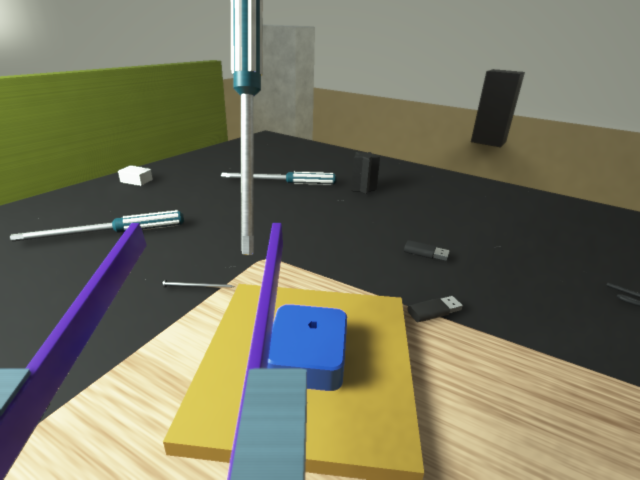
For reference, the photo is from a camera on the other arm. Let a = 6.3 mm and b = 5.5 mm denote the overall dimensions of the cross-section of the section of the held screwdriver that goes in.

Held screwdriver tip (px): (247, 253)
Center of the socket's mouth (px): (313, 324)
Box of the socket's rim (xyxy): [307, 321, 319, 328]
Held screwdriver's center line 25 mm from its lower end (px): (247, 206)
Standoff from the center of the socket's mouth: 0.0454 m
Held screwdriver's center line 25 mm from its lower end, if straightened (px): (244, 211)
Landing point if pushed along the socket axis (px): (252, 319)
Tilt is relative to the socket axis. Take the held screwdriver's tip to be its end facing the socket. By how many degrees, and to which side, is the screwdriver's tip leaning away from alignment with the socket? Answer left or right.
2 degrees, left
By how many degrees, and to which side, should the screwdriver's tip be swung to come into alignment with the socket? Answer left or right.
2 degrees, right
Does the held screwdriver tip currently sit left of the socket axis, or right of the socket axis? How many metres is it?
0.0358 m left
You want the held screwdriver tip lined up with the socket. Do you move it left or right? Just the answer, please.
Right
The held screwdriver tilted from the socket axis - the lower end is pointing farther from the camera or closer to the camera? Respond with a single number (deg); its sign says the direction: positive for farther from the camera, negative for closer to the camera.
-21
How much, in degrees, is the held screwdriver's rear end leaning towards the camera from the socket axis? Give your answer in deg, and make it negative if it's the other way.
-21
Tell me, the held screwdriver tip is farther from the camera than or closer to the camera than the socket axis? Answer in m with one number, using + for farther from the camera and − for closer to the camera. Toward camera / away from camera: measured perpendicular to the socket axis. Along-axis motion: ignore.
+0.0065
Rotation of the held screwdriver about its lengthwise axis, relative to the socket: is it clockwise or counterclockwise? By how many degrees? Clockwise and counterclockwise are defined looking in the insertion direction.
Hard to tell from this view: somewhere between 23 deg clockwise and 9 deg counterclockwise. A closer look or another angle would help.
